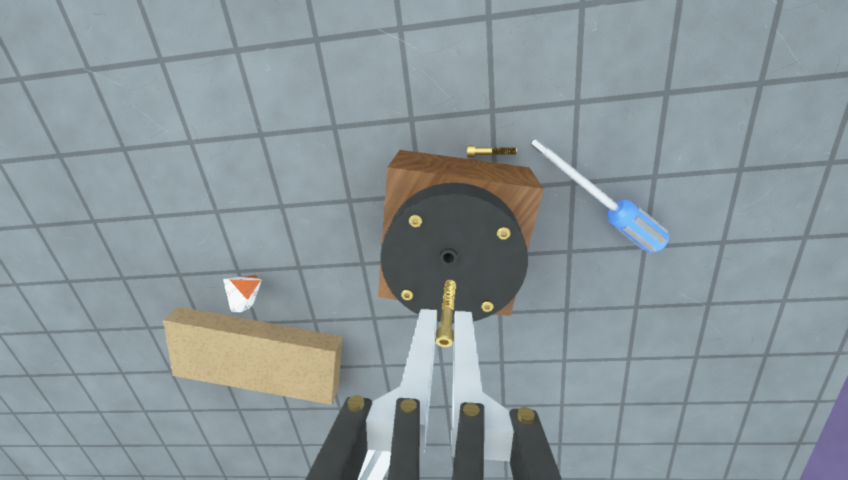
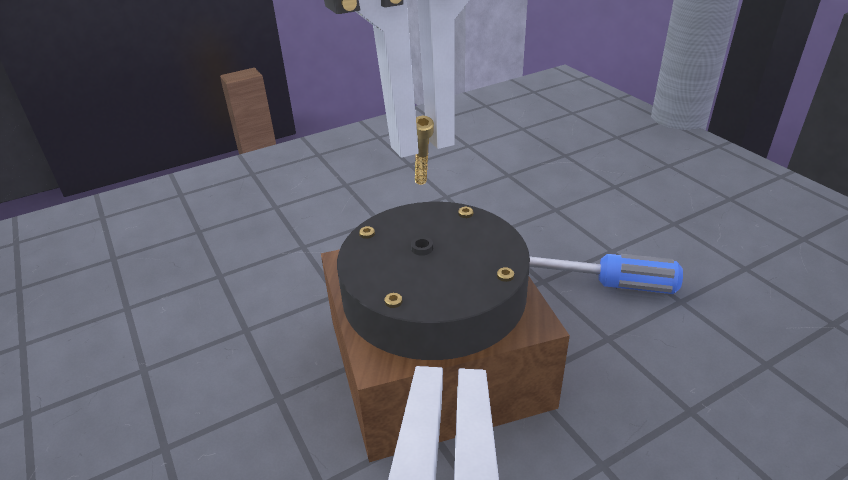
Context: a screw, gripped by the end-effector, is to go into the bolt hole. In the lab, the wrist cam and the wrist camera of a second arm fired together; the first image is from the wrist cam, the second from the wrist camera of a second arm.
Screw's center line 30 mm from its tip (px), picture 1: [444, 338]

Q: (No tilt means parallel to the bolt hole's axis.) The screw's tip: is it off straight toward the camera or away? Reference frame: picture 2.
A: Away, by 17°.
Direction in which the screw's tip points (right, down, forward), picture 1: [0.12, -0.65, 0.75]

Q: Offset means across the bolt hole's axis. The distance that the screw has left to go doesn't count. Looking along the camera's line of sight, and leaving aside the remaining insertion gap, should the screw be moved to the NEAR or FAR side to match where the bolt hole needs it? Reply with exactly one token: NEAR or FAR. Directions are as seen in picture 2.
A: NEAR

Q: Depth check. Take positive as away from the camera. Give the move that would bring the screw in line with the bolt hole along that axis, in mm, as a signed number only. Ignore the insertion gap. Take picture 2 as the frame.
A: -3.0
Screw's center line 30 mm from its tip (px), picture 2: [423, 125]
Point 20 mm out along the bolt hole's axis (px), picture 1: [447, 277]
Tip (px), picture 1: [450, 283]
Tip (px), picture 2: [420, 180]

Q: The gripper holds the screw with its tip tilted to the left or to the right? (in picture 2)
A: The tip is tilted to the left.
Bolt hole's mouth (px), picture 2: [421, 243]
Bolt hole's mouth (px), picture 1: [448, 258]
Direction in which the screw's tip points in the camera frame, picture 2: [-0.03, 0.59, 0.80]
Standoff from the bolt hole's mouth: 2.96 cm
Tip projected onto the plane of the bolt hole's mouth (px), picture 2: [423, 239]
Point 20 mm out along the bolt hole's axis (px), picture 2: [420, 204]
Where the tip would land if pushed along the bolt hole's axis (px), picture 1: [451, 253]
